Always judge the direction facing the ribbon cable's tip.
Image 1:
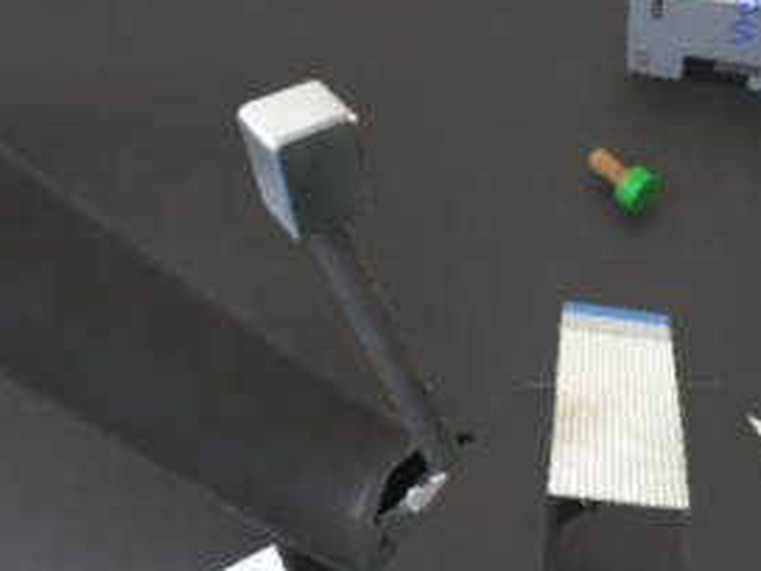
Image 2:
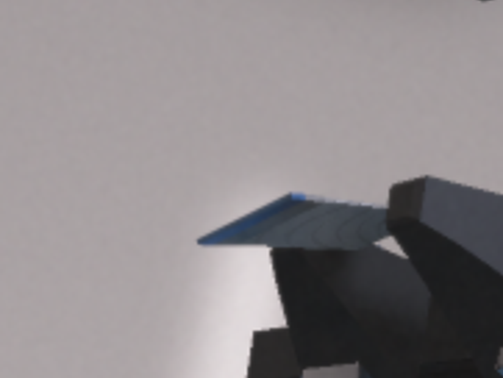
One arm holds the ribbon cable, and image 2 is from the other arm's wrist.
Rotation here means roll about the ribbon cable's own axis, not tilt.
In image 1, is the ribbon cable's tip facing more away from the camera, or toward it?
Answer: Away

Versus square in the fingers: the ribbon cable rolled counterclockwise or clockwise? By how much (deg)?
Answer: 9° counterclockwise

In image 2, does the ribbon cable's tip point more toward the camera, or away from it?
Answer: Toward
